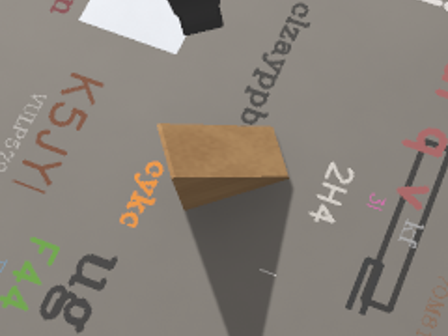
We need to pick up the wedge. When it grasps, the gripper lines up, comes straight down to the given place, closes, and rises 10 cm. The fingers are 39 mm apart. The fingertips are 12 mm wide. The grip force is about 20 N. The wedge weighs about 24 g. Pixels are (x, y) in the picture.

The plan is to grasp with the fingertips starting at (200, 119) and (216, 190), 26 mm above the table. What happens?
It's held firmly, and lifts cleanly.
